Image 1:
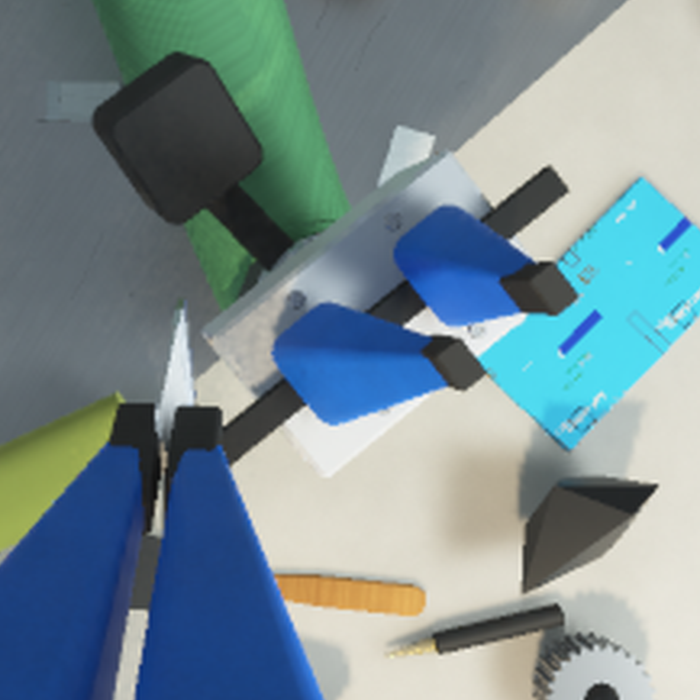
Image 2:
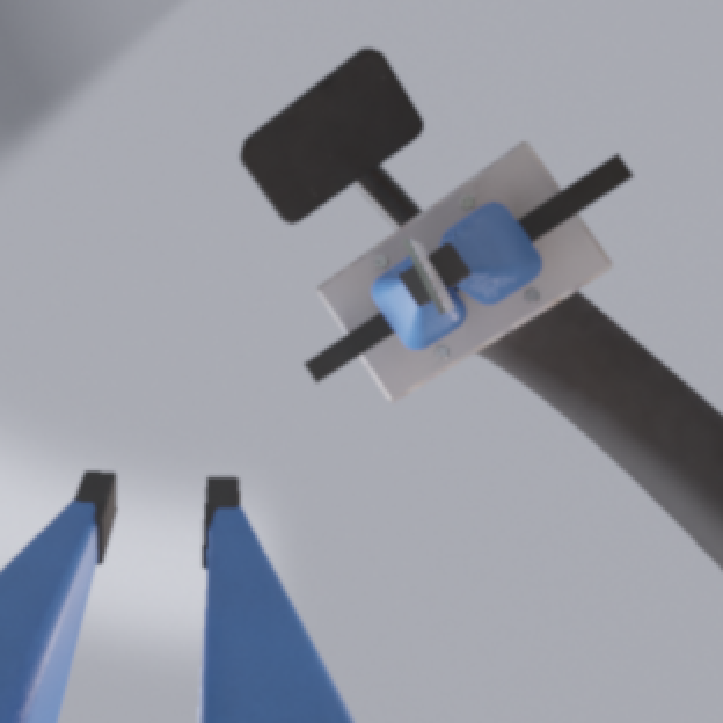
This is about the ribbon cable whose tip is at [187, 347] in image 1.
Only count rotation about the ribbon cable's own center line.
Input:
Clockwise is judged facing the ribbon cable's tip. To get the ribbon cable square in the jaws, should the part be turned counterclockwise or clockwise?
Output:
Counterclockwise
